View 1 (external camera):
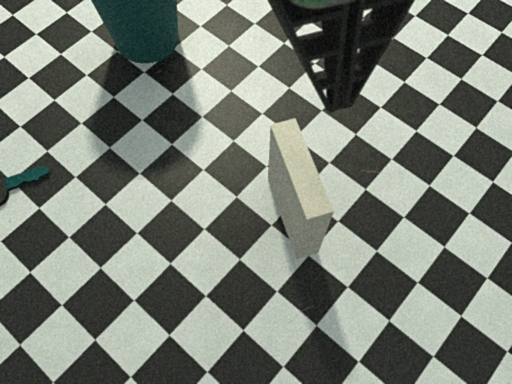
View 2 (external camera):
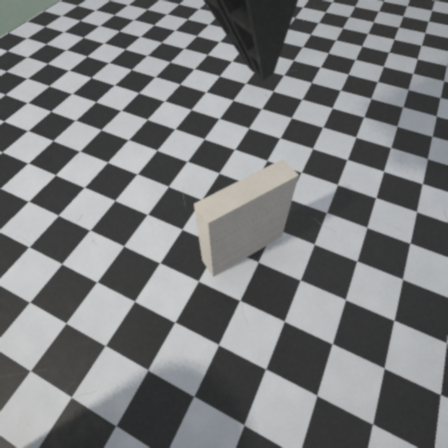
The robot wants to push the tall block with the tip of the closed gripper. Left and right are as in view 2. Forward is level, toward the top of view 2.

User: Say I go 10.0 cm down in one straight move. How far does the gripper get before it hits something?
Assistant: About 5.5 cm
